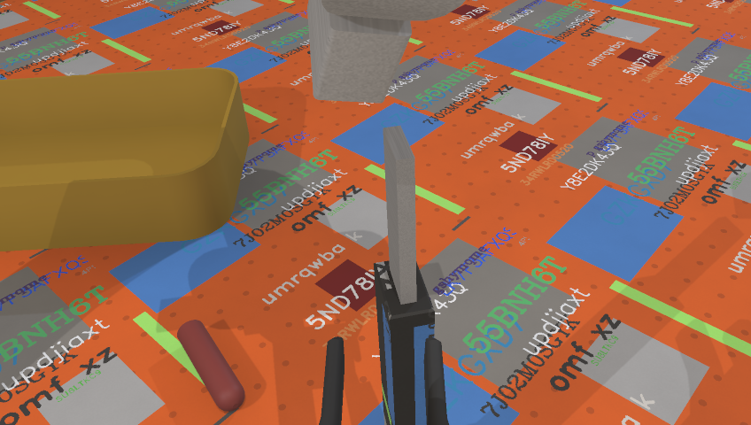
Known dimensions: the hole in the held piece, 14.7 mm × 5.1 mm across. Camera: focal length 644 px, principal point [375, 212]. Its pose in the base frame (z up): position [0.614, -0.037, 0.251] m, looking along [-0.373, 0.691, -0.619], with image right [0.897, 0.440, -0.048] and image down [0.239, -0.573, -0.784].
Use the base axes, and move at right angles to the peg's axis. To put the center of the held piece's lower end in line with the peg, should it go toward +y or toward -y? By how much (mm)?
+y, 5.6 mm
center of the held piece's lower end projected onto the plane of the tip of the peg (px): [352, 146]

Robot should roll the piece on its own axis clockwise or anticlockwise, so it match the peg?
anticlockwise

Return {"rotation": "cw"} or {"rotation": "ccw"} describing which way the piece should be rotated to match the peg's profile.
{"rotation": "ccw"}

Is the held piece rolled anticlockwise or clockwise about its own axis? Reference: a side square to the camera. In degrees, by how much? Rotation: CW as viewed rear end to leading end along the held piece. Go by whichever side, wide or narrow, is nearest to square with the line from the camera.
anticlockwise, 17°
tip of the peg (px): [398, 142]
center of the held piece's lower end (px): [344, 53]

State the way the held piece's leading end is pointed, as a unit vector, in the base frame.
[-0.43, 0.26, -0.87]

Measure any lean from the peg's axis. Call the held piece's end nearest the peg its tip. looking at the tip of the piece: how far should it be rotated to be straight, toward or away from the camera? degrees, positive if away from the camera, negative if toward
-26°

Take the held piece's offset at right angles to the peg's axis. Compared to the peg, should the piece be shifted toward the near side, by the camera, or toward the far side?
Toward the far side, 0.9 mm.

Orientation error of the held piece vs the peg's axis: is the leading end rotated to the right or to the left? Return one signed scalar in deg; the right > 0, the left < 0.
-15

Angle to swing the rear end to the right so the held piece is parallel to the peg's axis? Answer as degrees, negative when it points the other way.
-15

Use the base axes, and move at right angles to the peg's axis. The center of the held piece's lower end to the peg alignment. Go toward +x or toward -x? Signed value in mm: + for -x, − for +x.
-8.6
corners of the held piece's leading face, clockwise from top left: [306, 4], [372, 10], [384, 104], [313, 100]
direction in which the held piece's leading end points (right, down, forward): [-0.23, 0.43, 0.87]

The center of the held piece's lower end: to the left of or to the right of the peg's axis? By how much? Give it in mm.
left, 10.2 mm

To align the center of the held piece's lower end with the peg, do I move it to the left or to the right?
right
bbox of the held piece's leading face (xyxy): [306, 4, 384, 104]
